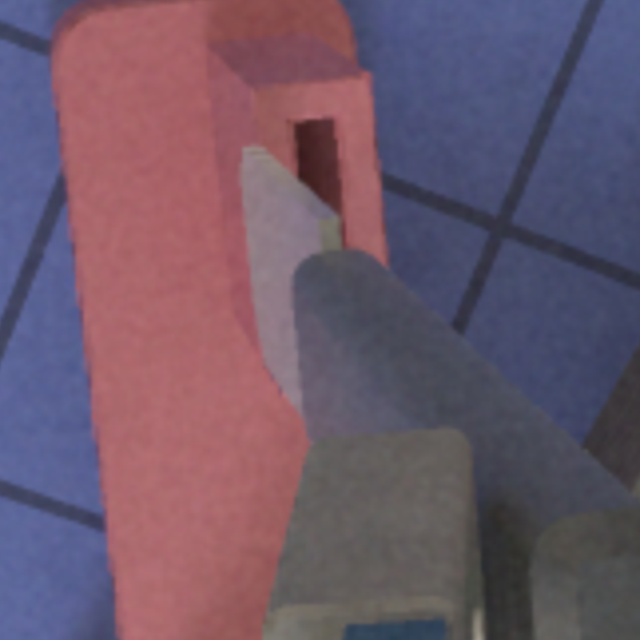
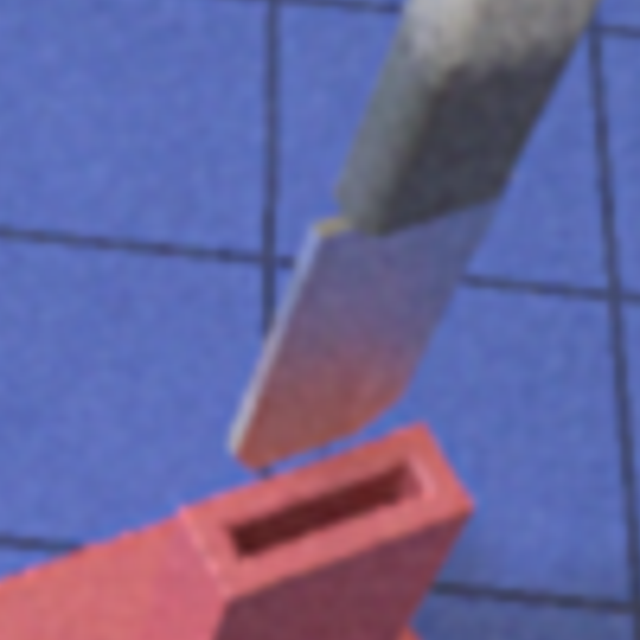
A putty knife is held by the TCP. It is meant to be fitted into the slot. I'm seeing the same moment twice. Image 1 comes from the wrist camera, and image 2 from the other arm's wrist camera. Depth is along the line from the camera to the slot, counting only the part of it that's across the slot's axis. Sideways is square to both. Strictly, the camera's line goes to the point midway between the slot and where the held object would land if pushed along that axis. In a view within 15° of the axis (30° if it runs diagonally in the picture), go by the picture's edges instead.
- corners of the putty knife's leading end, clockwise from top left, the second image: [247, 466], [351, 429], [355, 435], [251, 472]
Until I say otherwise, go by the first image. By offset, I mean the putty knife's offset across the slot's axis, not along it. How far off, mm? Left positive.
8.1 mm
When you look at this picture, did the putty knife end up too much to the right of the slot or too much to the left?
left
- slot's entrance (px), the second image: [328, 507]
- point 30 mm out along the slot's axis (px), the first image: [374, 292]
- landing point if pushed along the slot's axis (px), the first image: [251, 241]
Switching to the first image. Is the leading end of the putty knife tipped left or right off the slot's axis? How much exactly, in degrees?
left, 1 degree
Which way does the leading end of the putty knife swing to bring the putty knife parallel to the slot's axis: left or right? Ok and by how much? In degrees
right, 1 degree
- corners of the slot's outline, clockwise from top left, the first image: [294, 122], [335, 117], [358, 351], [317, 356]
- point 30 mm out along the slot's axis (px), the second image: [385, 381]
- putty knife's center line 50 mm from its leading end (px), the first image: [331, 337]
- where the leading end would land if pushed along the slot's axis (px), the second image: [301, 451]
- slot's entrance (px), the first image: [326, 238]
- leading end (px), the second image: [301, 450]
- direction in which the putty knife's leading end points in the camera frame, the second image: [-0.04, 0.49, 0.87]
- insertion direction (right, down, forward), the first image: [-0.17, -0.20, 0.97]
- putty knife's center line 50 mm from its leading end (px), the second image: [403, 223]
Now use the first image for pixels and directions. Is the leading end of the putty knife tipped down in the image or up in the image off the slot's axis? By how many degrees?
0 degrees
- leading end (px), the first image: [251, 242]
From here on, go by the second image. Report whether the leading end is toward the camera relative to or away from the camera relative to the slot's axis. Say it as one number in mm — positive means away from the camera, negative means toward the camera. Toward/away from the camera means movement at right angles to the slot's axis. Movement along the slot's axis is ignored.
5.8
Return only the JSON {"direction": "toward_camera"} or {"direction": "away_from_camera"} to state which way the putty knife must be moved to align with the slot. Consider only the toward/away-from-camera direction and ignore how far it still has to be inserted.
{"direction": "toward_camera"}
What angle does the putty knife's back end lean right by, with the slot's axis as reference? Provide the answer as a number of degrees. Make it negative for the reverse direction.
1
